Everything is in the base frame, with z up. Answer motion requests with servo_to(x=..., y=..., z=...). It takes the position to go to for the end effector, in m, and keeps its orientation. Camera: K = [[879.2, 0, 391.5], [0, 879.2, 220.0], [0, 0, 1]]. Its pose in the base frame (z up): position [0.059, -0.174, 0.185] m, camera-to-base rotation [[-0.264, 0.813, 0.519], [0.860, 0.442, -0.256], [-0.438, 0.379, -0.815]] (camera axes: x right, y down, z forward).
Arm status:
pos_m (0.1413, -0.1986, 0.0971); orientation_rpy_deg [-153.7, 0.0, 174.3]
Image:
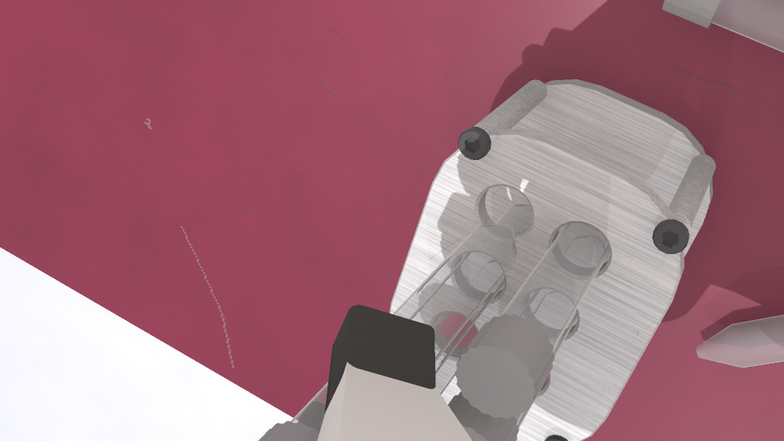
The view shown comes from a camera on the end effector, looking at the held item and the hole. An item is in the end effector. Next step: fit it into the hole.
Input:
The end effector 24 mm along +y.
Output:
servo_to(x=0.1413, y=-0.1746, z=0.0971)
